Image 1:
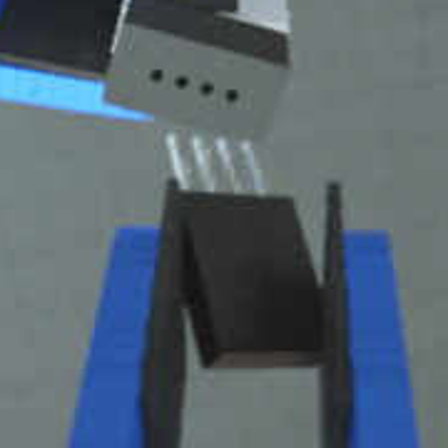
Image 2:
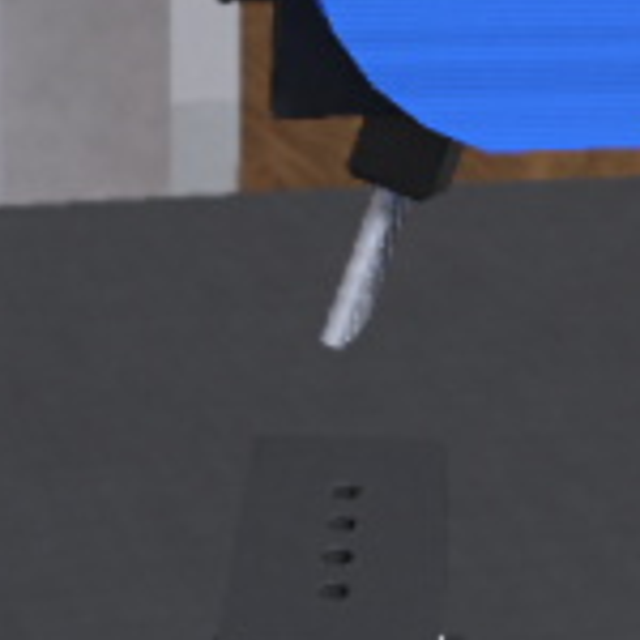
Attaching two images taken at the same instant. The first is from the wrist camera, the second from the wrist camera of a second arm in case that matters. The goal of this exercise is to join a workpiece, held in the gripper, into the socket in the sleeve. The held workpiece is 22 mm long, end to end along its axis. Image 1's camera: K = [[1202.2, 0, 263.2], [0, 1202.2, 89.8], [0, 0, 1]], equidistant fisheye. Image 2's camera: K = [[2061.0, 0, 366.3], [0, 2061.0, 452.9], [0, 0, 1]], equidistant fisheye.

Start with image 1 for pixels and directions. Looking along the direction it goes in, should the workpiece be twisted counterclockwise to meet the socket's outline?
Yes.
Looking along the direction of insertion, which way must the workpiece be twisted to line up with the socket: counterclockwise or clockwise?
counterclockwise
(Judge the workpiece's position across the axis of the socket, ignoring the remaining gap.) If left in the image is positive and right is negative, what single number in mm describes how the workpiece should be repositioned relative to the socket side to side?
+2.0 mm
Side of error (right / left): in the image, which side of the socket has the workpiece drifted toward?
Right
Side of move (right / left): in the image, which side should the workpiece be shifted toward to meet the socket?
Left
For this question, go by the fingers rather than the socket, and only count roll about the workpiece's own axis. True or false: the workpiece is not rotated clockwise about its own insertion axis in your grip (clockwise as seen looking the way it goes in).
False
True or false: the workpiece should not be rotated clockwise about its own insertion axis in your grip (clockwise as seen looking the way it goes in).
True
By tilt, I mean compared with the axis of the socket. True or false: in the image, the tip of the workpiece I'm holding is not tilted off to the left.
False
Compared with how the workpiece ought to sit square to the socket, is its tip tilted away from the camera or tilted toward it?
Toward it
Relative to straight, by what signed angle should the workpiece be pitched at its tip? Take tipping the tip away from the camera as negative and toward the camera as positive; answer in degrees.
-24°
